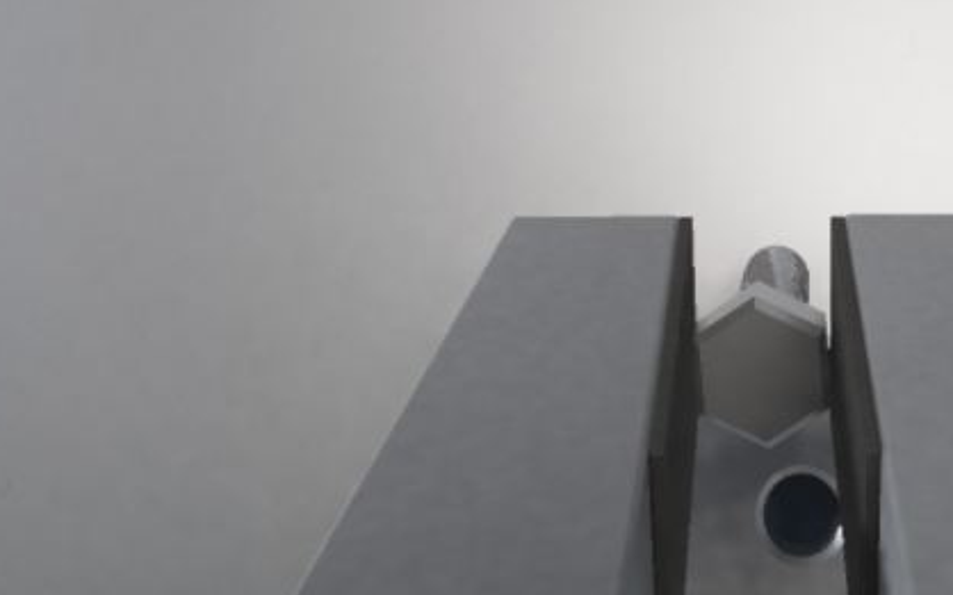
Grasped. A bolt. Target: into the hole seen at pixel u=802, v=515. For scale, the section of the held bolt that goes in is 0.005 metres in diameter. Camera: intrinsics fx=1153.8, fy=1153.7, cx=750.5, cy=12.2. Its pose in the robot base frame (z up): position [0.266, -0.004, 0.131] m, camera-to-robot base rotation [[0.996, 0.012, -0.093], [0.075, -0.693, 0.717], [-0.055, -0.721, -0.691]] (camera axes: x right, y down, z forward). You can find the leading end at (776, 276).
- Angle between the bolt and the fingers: 13.8°
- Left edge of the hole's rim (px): (762, 515)
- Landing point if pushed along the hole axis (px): (776, 281)
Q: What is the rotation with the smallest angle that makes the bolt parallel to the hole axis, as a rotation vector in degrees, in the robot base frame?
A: [-21, 1, 2]
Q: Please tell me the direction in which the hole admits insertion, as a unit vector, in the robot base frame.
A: [-0.06, 0.48, -0.87]
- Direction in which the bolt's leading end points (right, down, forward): [0.07, -0.06, 1.00]
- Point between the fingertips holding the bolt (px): (762, 313)
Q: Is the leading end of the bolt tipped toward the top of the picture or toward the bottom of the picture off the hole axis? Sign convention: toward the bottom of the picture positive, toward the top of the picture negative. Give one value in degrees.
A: -20.5
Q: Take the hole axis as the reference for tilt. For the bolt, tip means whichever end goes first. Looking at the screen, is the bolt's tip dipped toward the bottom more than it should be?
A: No
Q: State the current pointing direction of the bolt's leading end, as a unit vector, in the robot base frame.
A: [-0.03, 0.76, -0.65]
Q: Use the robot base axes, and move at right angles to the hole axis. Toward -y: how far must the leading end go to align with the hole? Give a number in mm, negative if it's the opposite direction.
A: 15
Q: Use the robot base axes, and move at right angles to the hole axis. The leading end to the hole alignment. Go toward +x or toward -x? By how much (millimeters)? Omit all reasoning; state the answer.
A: 2 mm +x
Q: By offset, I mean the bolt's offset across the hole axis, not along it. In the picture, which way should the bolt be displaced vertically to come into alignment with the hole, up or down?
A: Down
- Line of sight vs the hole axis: 6.6°
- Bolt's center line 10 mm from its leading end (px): (769, 320)
